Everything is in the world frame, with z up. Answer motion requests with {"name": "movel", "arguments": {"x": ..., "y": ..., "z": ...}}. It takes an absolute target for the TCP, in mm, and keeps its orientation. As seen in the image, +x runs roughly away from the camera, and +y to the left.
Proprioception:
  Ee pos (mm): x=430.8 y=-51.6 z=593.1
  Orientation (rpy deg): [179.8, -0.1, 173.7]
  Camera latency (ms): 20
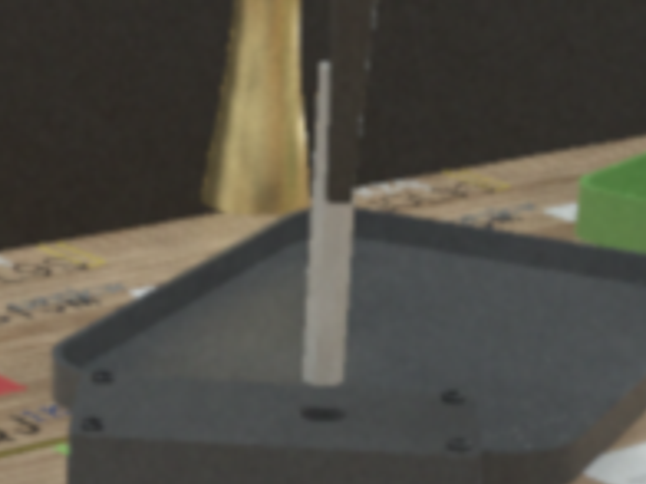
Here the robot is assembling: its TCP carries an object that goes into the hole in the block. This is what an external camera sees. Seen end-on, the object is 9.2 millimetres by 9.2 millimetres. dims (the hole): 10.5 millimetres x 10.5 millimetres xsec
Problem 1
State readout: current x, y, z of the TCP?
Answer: x=430.8 y=-51.6 z=593.1
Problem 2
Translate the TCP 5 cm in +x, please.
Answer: {"name": "movel", "arguments": {"x": 480.8, "y": -51.6, "z": 593.1}}
